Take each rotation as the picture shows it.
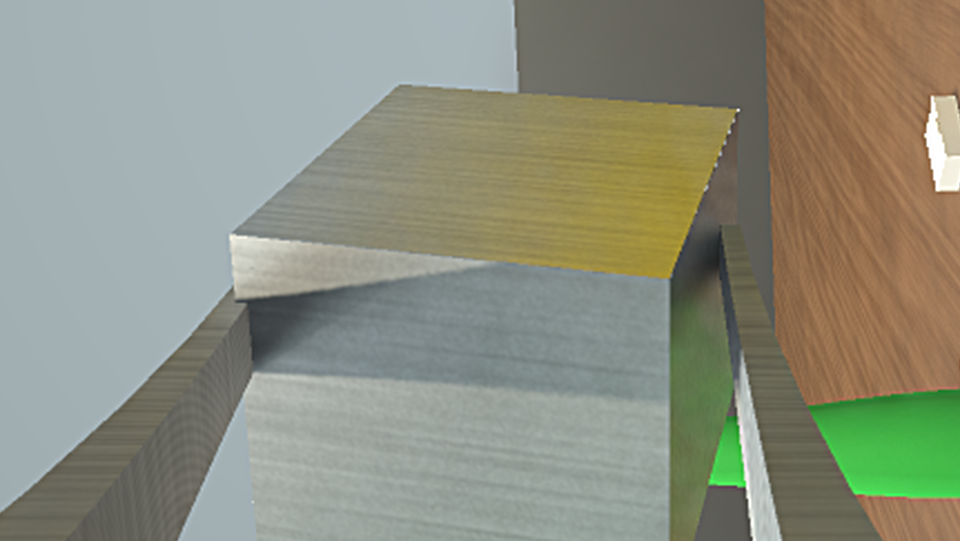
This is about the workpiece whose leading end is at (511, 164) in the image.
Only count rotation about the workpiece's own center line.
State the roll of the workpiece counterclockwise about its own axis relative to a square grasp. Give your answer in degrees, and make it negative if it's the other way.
-13
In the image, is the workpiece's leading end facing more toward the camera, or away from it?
Toward
